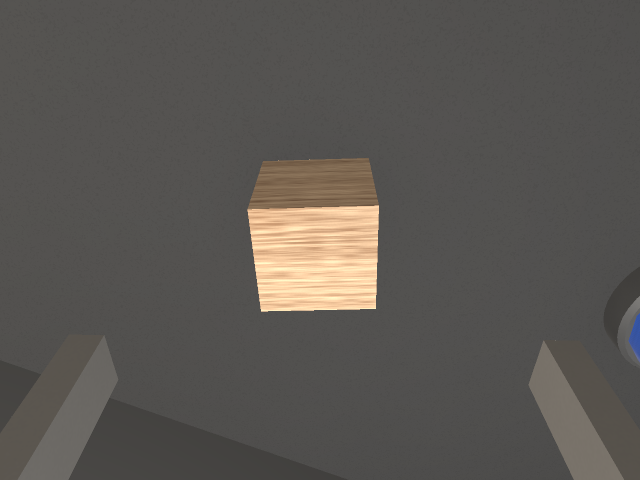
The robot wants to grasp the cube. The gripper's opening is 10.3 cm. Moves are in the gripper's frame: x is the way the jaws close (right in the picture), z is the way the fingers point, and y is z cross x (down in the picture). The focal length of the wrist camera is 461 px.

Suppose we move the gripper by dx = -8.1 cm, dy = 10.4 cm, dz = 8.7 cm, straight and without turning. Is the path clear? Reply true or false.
true

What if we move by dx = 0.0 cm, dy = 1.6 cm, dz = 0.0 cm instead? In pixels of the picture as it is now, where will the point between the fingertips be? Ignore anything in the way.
[322, 405]

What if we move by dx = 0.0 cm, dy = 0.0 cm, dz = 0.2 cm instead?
[322, 355]

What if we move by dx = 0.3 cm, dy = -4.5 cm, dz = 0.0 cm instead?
[337, 192]

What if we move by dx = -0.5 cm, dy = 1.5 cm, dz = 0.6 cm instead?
[303, 384]

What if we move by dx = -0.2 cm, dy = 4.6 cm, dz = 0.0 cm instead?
[315, 472]

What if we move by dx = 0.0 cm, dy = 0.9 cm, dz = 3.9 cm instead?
[323, 291]
